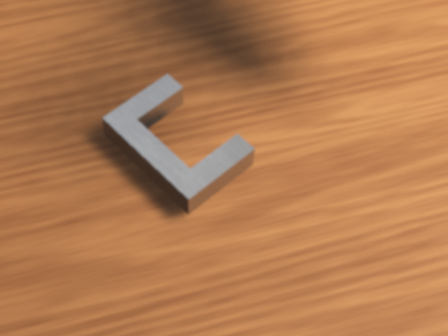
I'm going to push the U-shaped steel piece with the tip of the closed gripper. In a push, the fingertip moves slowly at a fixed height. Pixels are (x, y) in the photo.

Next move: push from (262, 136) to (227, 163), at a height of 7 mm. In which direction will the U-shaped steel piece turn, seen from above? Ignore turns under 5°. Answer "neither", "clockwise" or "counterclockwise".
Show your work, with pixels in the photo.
In the photo, it goes mostly left.
The center of mass is at (170, 146).
The push's line passes below the center of mass.
Pushing left, below the center of mass, turns it clockwise.
Answer: clockwise
